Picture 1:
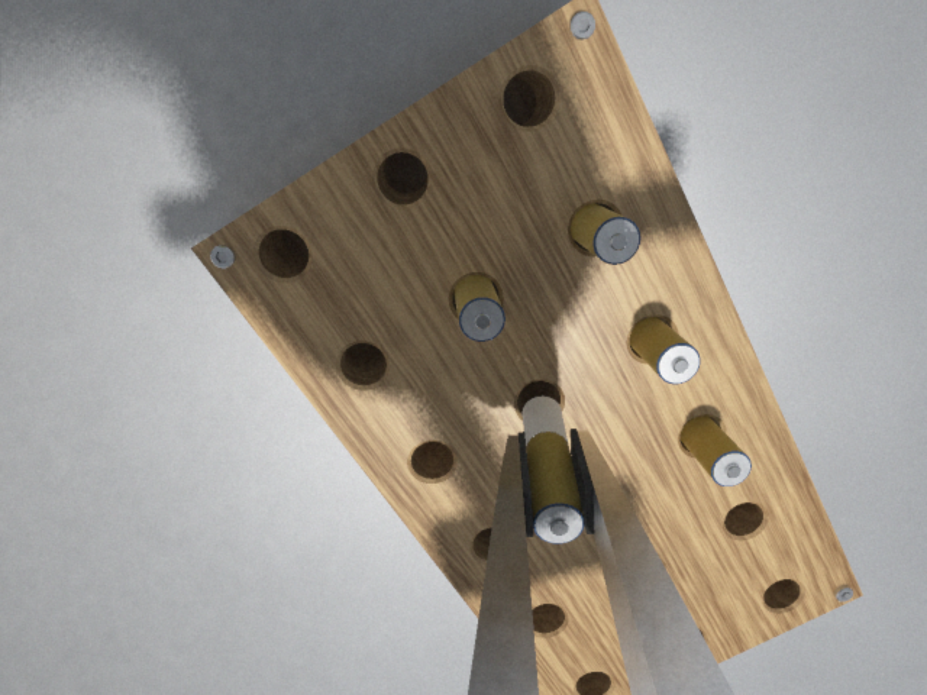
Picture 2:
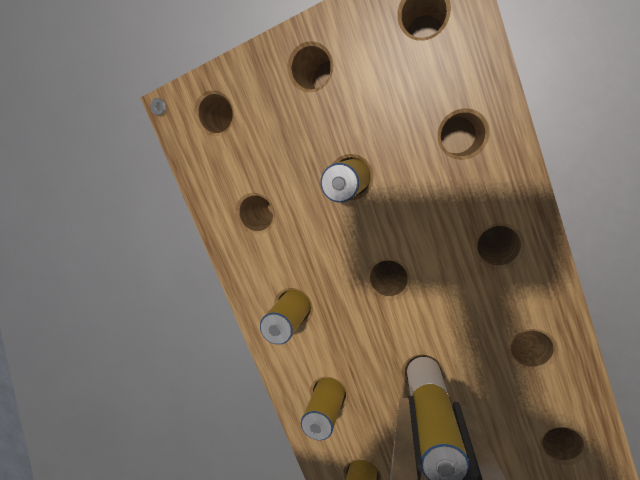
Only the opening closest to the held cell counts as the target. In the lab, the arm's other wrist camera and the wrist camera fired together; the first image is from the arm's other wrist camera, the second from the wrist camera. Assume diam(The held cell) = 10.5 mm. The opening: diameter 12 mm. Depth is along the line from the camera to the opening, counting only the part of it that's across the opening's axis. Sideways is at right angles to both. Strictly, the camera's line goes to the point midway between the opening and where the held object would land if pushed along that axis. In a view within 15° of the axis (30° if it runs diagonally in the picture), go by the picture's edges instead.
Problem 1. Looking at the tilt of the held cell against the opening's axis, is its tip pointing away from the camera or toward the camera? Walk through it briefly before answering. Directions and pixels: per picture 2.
If it were straight, the held cell would be seen about 30° from end-on
It's seen about 27° from end-on
Its tail end leans 30 - 27 = 3° toward the camera, so its tip points away from the camera
Answer: Away

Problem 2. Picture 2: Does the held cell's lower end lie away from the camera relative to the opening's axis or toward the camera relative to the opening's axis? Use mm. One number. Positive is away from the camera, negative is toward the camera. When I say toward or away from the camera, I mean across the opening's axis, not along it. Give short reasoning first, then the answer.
Picture 2: tip at (423, 371), opening at (423, 374)
Picture 1: tip at (541, 412), opening at (539, 402)
Let g be the gap along the axis, d the offset away from picture 2's camera, and s the offset to the right in picture 2
s ≈ 0.1 mm
In picture 2 it looks -0.8 mm out along the axis: 0.51 g + 0.86 d = -0.8
In picture 1 it looks 2.6 mm out along the axis: 0.46 g - 0.87 d - 0.17 s = 2.6
Solving: g = 1.9 mm, d = -2.0 mm
Answer: -2.0

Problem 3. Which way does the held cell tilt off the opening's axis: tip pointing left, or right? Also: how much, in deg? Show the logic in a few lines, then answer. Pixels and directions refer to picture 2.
Tip at (423, 371)
30 mm back along its center line: (436, 427)
If it were straight, that would be at (422, 432)
The difference has a component of 13.8 px right
At about 4.09 px/mm, that's 13.8 / 4.09 = 3.4 mm
Its tail end leans asin(3.4 / 30) = 7° that way, so its tip points left
Answer: Left, 7°
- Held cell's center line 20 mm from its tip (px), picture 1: (548, 456)
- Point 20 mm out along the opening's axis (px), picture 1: (554, 438)
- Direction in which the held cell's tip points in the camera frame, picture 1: [0.04, -0.42, 0.91]
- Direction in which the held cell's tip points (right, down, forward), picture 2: [0.12, -0.18, 0.98]
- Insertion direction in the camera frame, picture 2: [0.23, -0.24, 0.94]
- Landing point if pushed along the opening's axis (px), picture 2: (423, 368)
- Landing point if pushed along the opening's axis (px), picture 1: (540, 409)

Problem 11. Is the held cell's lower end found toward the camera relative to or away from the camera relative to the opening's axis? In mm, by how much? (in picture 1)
Away, 2.0 mm

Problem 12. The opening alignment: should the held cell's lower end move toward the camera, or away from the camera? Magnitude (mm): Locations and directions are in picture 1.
Toward, 2.0 mm
